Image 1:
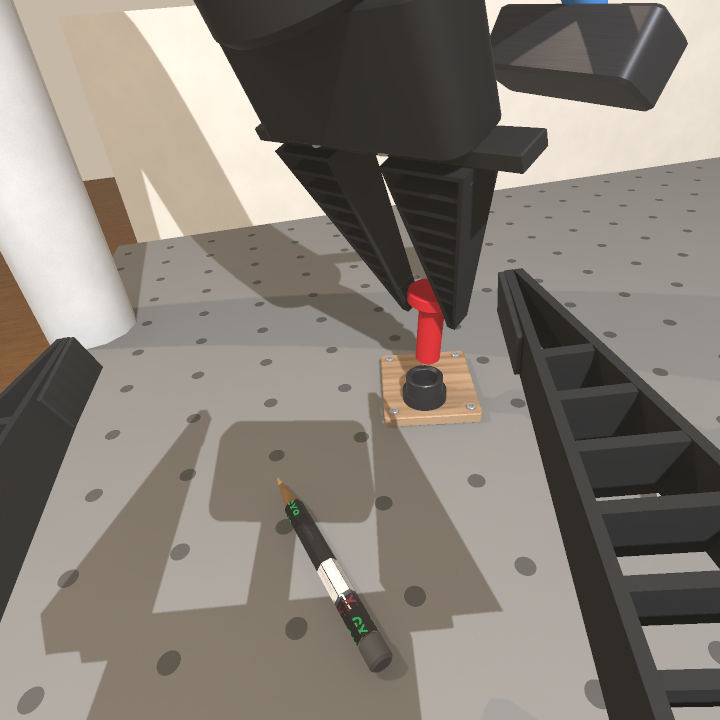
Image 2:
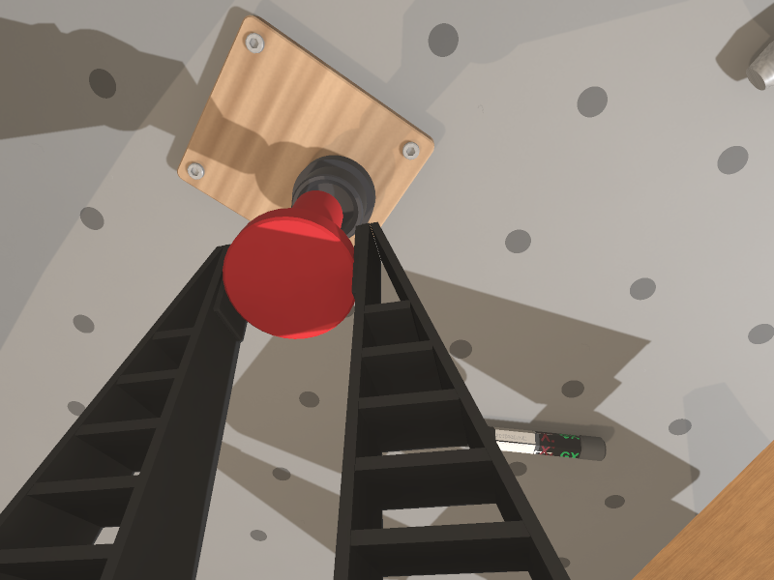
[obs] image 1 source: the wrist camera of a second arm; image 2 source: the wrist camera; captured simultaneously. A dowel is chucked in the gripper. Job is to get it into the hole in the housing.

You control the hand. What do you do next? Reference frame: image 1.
Tilt the dowel's rear end 4° left and 3° away from the camera, pivoting on its tip. Shift the dowel 2 mm left and 2 mm toward the camera. Then guide it straight in.
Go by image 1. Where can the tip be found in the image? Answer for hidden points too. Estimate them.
[427, 358]
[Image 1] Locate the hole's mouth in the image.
[424, 375]
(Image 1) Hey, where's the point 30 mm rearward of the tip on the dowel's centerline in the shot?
[431, 309]
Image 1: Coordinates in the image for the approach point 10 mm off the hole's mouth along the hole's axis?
[424, 360]
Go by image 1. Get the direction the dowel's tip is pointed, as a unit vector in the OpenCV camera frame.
[0.02, 0.79, 0.61]
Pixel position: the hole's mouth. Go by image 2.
[326, 210]
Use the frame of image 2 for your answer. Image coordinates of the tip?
[318, 214]
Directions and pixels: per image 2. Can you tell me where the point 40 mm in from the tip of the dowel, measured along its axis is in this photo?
[291, 279]
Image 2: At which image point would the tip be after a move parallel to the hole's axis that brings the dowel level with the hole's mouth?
[325, 202]
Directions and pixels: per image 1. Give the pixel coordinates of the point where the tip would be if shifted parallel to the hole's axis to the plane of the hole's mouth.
[427, 373]
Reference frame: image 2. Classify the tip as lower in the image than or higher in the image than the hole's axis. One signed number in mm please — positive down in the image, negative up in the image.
-2
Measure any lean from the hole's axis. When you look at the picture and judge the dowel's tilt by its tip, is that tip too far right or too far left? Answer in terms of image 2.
The tip is too far left.
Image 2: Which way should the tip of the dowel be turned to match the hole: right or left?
Right
